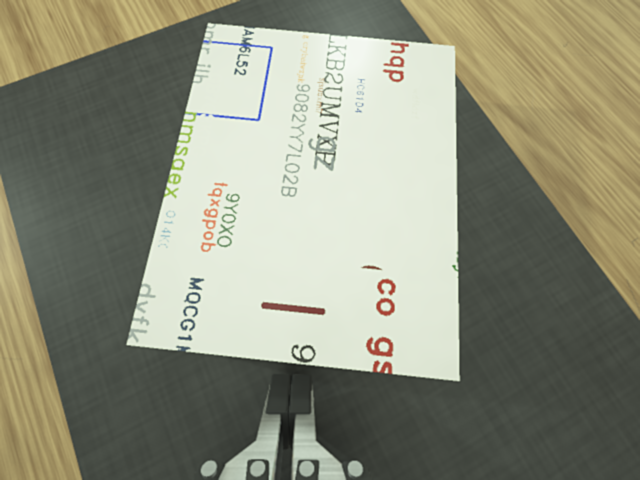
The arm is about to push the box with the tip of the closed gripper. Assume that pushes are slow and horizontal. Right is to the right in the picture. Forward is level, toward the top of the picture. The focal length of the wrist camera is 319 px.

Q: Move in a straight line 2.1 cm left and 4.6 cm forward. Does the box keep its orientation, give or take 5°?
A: No.

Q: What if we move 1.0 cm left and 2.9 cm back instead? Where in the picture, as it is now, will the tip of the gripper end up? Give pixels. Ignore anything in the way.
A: (266, 469)

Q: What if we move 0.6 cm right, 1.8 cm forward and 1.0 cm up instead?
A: (305, 351)

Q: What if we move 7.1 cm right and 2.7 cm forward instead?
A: (448, 327)
